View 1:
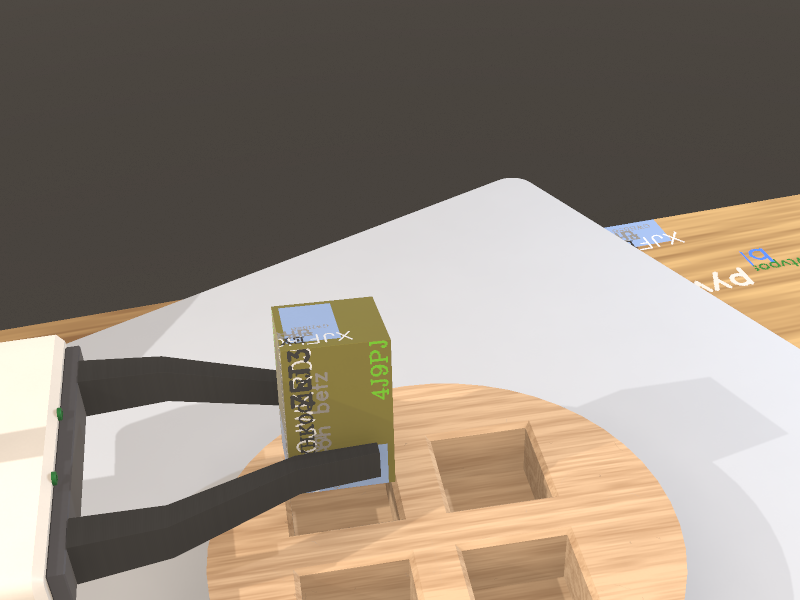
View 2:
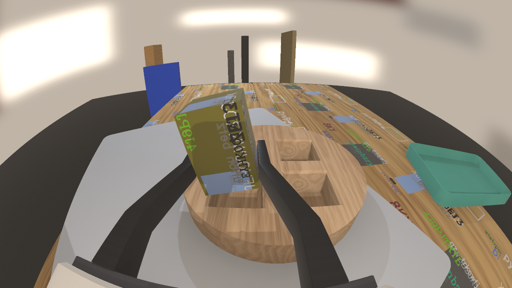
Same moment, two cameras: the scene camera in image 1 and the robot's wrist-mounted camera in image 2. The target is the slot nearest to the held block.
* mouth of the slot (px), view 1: (340, 486)
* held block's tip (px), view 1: (336, 460)
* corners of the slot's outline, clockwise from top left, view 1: (285, 458), (383, 444), (399, 516), (294, 532)
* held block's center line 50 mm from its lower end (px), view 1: (329, 343)
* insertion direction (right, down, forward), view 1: [0.03, 0.81, 0.58]
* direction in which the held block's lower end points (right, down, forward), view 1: [0.03, 0.91, 0.40]
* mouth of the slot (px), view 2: (237, 187)
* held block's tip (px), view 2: (234, 175)
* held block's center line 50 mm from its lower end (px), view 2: (215, 112)
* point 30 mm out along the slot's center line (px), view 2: (235, 155)
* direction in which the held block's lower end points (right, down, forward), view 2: [0.19, 0.87, 0.45]
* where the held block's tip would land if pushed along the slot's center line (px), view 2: (235, 187)
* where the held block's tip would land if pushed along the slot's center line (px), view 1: (338, 483)

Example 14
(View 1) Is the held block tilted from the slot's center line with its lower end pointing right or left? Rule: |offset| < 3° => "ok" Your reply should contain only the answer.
ok

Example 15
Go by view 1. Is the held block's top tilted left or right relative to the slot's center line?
right

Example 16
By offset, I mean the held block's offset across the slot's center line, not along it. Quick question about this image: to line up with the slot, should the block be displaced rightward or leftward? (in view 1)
It should be displaced rightward.

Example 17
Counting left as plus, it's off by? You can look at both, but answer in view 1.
0.6 mm

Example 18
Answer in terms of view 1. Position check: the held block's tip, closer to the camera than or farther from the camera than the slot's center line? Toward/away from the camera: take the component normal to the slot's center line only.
farther

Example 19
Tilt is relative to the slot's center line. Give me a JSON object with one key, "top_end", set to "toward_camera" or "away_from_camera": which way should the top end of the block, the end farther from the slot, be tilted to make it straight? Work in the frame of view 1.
{"top_end": "toward_camera"}
